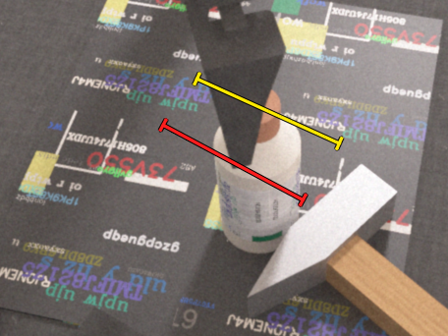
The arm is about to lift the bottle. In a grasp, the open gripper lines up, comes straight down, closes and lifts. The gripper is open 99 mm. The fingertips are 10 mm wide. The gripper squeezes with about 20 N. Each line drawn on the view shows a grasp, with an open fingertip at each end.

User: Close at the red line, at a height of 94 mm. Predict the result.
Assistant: It slips out as the fingers close.
